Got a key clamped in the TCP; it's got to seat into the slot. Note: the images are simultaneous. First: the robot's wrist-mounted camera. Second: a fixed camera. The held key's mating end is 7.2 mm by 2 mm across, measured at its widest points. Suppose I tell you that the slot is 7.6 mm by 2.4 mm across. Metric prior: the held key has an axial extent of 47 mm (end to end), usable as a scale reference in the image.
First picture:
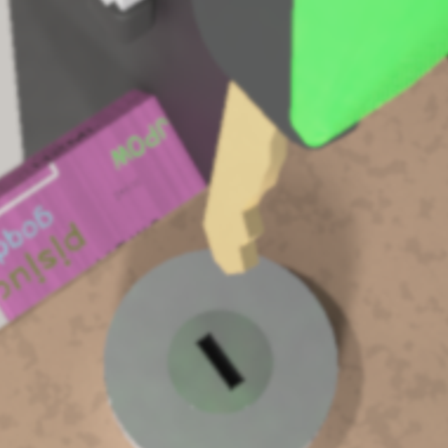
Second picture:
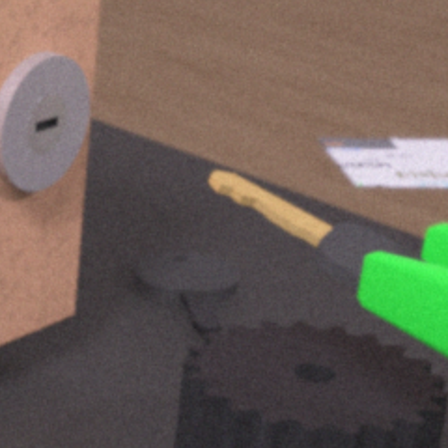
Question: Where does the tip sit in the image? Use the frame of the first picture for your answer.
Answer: (228, 262)
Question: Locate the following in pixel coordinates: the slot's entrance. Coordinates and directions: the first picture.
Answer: (220, 361)
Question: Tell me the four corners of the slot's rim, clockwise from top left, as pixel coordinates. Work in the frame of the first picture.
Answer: (194, 342), (209, 331), (245, 380), (230, 391)
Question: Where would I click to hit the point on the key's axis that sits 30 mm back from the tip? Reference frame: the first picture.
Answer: (270, 63)
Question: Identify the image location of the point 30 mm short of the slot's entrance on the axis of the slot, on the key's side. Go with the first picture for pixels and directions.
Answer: (225, 295)
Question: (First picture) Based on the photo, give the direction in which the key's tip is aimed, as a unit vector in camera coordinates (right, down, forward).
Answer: [-0.09, 0.69, 0.72]
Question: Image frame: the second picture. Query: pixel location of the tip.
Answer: (212, 176)
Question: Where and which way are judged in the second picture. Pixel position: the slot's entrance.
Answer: (46, 124)
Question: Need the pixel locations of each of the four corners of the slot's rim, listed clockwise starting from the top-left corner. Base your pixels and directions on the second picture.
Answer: (35, 122), (58, 115), (57, 126), (34, 133)
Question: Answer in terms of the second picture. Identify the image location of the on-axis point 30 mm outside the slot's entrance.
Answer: (161, 159)
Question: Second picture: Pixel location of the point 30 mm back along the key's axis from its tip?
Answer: (344, 248)
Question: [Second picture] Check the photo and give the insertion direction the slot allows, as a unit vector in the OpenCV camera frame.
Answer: [-0.75, -0.33, 0.58]
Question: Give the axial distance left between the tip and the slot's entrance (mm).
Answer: 42.8 mm
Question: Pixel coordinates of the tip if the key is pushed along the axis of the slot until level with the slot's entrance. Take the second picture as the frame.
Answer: (46, 124)
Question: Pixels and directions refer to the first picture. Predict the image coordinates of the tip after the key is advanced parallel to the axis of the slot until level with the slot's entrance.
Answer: (220, 362)
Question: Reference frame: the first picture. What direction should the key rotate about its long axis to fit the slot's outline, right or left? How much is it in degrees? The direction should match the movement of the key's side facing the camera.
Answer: right, 1°
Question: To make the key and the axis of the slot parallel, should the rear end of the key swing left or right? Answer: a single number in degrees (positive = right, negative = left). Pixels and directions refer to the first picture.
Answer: -7
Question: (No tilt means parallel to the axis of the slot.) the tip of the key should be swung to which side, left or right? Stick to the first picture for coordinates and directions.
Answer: right
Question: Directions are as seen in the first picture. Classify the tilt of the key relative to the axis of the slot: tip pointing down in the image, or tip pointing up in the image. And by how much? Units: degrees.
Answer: down, 20°
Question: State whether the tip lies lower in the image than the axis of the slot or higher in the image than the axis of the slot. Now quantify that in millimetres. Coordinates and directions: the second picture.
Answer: lower, 0.1 mm
